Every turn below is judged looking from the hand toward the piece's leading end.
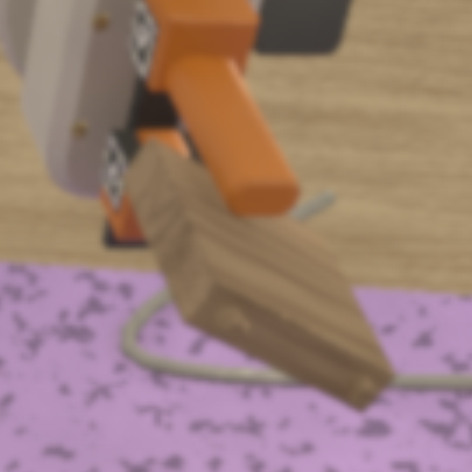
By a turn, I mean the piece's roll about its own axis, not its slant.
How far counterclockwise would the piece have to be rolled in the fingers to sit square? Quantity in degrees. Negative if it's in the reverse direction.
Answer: -26
